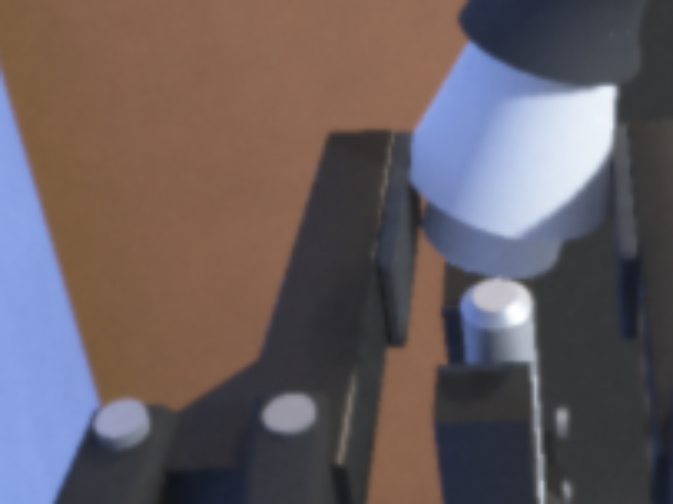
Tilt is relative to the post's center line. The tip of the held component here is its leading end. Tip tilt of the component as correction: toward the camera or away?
As correction, the tip should be tilted 8° away from the camera.
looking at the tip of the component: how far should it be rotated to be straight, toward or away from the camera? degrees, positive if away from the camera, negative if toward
+8°
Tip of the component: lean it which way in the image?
Right
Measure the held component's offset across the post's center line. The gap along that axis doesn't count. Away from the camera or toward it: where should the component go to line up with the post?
Away from it
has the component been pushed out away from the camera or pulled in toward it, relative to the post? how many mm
pulled in toward the camera, 4 mm
